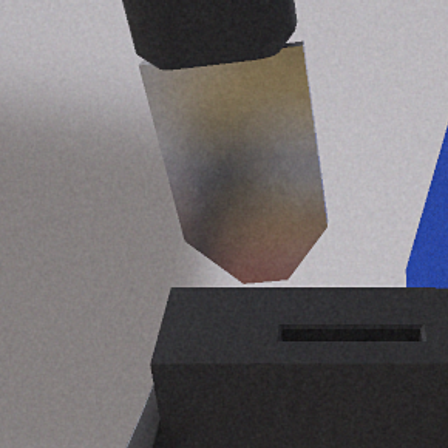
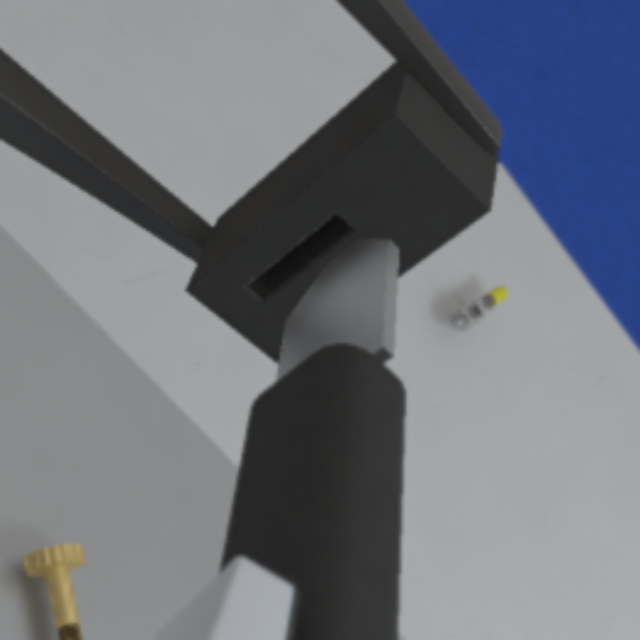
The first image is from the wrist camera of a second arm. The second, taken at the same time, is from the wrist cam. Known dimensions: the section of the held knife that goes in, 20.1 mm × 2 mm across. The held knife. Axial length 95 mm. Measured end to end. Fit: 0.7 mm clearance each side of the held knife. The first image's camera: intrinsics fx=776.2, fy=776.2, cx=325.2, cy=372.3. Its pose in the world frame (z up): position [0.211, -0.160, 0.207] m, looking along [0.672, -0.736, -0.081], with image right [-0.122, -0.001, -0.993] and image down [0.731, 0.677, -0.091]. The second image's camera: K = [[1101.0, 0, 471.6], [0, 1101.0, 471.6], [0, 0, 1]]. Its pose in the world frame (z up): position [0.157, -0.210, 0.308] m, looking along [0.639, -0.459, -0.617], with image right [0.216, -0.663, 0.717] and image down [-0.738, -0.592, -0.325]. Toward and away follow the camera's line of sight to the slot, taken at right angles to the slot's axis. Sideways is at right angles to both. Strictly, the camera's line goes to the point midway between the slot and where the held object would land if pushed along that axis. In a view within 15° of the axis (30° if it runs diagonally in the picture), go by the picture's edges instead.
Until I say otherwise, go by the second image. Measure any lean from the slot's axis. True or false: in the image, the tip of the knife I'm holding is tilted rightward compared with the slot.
False
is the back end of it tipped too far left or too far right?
right
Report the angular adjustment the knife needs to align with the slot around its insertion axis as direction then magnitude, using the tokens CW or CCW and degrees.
CCW 2
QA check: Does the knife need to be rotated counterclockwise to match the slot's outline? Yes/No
Yes
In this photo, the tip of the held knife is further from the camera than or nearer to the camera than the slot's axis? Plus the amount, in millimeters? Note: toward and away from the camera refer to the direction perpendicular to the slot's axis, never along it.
Nearer, 11 mm
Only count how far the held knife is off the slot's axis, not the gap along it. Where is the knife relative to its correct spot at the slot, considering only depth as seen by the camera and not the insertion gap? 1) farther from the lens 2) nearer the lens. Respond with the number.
2
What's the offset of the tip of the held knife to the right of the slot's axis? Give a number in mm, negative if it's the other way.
6
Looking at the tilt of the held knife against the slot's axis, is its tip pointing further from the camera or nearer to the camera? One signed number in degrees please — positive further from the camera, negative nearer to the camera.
5
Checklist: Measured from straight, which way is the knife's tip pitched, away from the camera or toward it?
The tip is pitched 5° away from the camera.
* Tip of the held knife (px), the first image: [265, 280]
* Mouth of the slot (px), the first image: [351, 332]
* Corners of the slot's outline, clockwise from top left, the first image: [281, 326], [420, 326], [422, 339], [280, 339]
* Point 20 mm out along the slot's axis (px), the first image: [355, 214]
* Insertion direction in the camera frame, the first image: [0.00, 0.77, 0.64]
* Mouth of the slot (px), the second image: [297, 260]
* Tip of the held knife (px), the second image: [344, 254]
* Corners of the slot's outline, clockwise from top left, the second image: [246, 287], [335, 215], [351, 230], [262, 300]
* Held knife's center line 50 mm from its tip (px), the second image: [317, 498]
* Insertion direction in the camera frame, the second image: [0.10, -0.72, 0.68]
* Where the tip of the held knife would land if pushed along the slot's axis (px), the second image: [355, 218]
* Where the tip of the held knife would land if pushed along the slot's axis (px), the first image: [268, 330]
